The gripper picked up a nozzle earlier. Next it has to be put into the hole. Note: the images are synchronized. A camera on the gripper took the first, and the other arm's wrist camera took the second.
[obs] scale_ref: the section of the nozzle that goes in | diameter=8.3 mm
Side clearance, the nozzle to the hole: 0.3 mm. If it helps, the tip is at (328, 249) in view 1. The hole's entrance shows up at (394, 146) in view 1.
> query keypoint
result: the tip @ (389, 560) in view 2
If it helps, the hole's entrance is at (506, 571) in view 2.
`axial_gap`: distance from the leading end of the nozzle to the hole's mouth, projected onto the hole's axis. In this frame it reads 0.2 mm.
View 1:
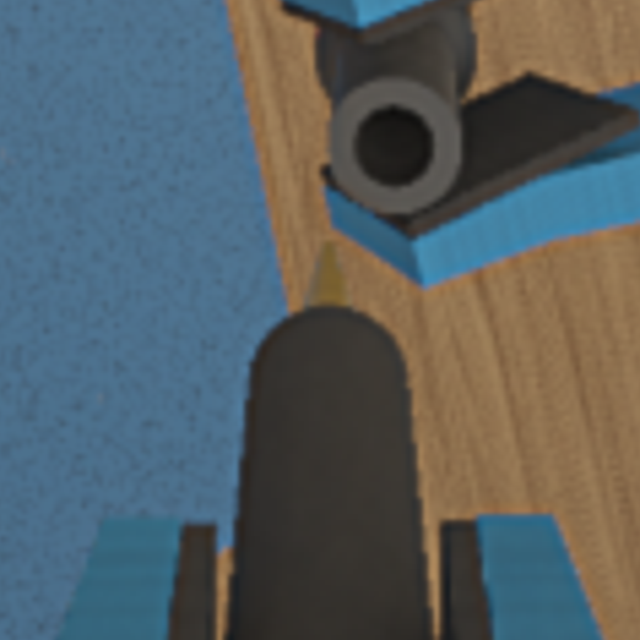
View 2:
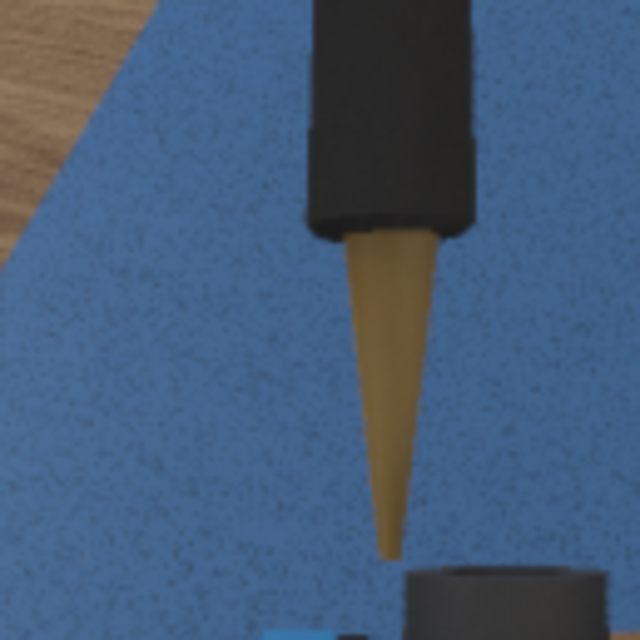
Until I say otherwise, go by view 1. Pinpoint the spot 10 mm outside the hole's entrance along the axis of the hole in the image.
(393, 186)

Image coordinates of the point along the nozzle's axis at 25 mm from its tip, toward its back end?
(328, 386)

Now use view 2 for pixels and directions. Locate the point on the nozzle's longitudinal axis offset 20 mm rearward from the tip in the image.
(391, 282)

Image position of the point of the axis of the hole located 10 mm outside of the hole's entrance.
(506, 414)

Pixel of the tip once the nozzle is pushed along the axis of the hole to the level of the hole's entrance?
(389, 563)

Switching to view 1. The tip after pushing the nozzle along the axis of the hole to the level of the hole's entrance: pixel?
(328, 248)

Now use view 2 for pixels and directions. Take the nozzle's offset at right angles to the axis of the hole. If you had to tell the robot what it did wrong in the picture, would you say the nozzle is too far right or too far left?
I'd say it's too far left.

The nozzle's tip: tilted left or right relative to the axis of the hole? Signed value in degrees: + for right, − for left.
2

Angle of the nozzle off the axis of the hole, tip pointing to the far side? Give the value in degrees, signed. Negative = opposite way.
3

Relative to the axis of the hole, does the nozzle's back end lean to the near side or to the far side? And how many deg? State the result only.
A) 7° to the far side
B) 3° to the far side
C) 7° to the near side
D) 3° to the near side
D

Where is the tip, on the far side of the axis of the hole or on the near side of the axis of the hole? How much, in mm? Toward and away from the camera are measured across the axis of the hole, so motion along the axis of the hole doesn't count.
9.9 mm to the far side

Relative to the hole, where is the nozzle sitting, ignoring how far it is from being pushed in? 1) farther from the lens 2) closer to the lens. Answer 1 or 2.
1
